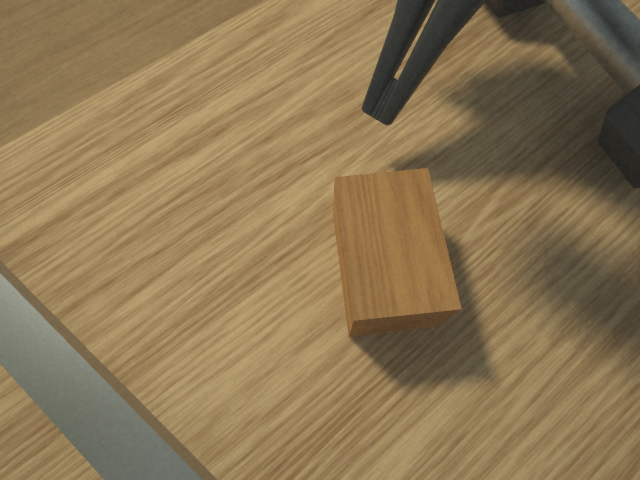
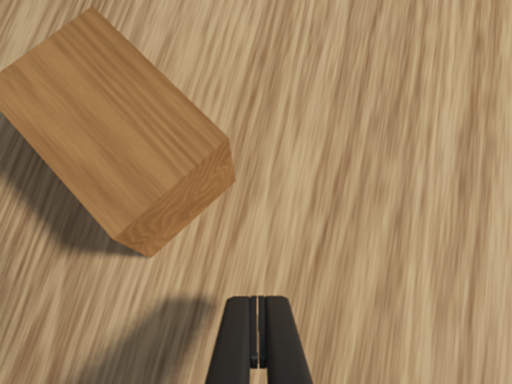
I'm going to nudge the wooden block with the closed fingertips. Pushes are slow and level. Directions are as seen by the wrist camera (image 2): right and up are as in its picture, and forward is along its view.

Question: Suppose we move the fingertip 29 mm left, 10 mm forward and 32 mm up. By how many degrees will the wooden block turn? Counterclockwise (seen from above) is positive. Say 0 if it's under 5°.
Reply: 0

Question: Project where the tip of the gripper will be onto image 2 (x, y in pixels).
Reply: (159, 184)
